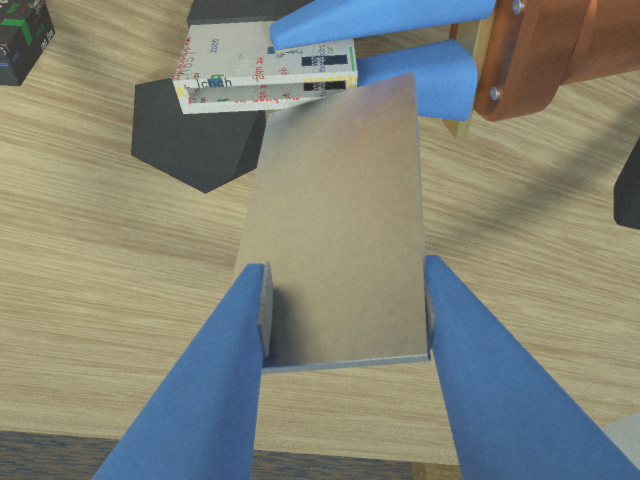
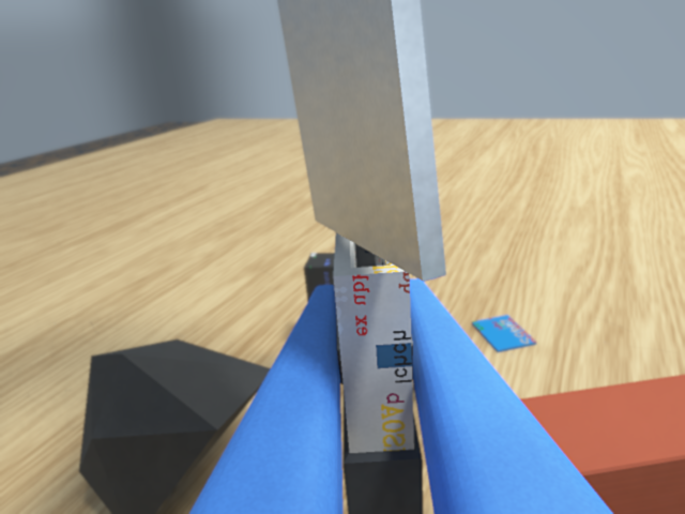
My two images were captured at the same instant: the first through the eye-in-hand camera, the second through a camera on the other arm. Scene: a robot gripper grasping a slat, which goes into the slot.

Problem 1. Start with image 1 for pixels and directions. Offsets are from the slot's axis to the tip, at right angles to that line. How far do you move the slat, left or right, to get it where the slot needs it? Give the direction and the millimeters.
24.9 mm left
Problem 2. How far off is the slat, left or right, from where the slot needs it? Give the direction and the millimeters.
24.9 mm right
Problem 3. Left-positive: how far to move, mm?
24.9 mm
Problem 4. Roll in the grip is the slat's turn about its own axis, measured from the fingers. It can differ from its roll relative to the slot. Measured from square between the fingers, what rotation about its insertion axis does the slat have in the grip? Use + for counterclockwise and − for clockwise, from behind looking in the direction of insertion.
20°
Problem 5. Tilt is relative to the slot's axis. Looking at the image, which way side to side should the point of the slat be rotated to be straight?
Left
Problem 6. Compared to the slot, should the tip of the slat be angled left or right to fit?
Left.
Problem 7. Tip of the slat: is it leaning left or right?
Right.
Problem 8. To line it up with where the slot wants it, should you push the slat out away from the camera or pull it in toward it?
Push out
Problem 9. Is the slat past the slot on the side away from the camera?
No
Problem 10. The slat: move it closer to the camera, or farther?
Farther
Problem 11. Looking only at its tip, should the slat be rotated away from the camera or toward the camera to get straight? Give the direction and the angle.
Away from the camera, 5°
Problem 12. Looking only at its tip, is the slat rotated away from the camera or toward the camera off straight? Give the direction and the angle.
Toward the camera, 5°
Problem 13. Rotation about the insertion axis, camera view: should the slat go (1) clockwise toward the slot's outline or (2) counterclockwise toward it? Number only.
1
